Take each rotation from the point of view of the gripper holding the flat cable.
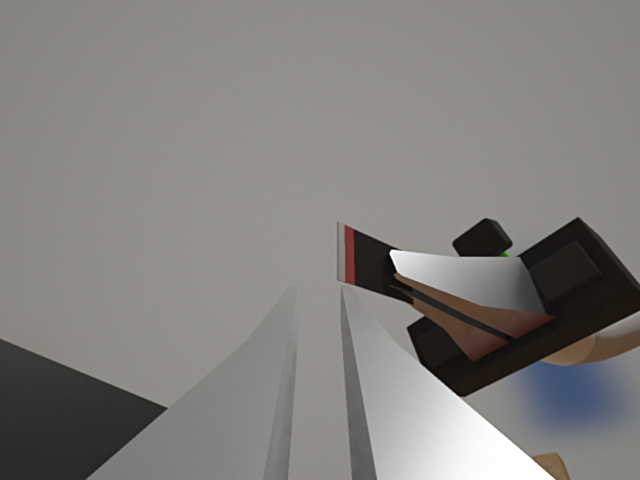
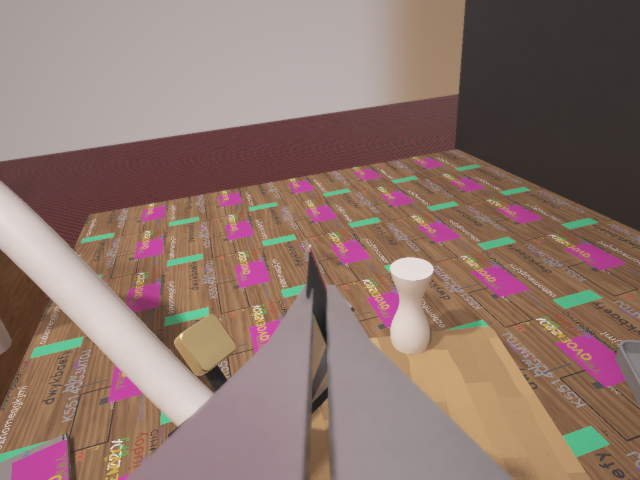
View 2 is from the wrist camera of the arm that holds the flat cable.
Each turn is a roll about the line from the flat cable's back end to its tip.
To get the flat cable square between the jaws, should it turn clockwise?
yes
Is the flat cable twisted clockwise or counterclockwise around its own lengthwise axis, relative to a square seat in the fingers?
counterclockwise
